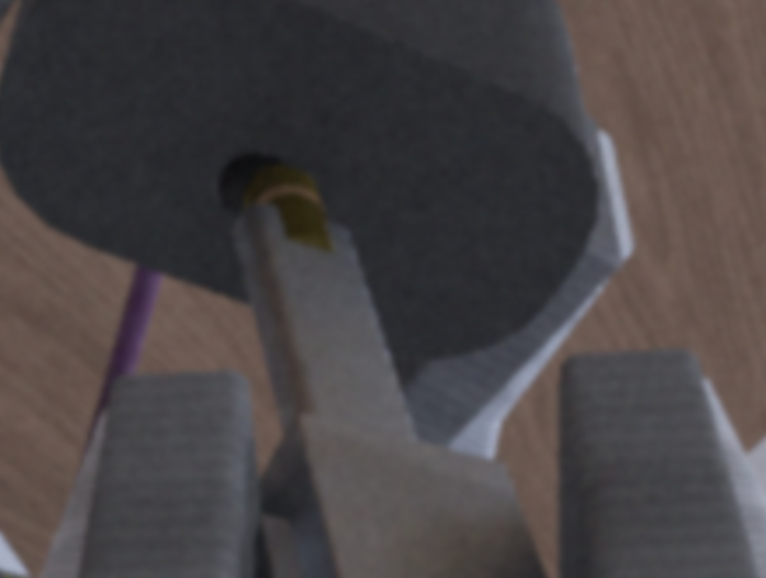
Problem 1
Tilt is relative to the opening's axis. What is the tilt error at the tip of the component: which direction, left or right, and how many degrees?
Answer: Left, 10°
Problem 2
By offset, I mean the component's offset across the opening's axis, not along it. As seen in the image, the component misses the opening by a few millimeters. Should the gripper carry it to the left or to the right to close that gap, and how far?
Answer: To the left, 1.1 mm
